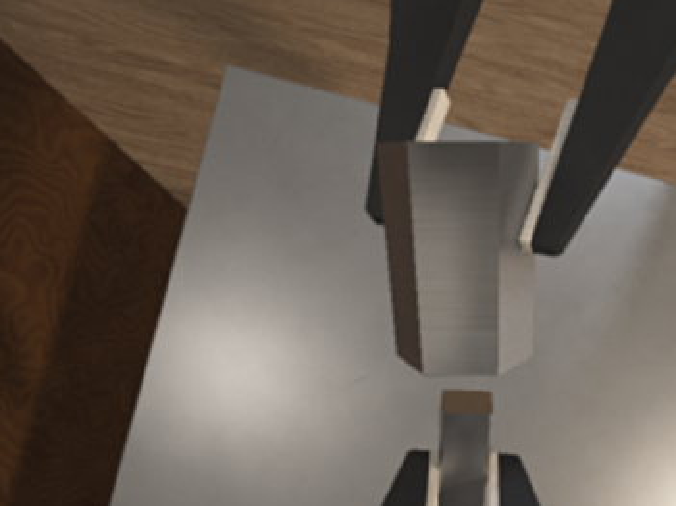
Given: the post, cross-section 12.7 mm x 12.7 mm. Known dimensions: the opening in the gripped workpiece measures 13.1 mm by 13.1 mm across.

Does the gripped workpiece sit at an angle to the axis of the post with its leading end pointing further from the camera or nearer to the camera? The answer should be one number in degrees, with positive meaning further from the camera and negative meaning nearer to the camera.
-4
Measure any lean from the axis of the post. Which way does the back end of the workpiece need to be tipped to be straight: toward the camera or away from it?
The back end needs to be tipped toward the camera.
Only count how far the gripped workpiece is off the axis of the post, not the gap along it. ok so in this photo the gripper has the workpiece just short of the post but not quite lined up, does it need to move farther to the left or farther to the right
farther to the right
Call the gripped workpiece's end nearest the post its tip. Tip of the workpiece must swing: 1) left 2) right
1
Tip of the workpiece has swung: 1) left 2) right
2
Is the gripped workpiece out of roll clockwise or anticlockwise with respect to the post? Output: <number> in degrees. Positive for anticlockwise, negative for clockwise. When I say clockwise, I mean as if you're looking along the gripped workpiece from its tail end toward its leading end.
-3
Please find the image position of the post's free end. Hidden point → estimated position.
[466, 401]
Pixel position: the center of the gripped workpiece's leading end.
[464, 356]
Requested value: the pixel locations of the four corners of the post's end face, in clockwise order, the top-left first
[442, 388], [491, 391], [493, 414], [439, 412]
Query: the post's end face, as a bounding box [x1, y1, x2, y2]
[439, 388, 493, 414]
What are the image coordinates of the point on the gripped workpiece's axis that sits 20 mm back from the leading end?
[461, 265]
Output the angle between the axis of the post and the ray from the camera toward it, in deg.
64
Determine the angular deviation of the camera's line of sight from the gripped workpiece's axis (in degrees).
72
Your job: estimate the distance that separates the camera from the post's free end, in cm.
13.5 cm
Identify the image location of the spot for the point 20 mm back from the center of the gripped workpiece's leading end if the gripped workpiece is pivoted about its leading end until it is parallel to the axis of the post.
[468, 267]
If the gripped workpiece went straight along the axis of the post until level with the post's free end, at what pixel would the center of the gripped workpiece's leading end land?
[462, 402]
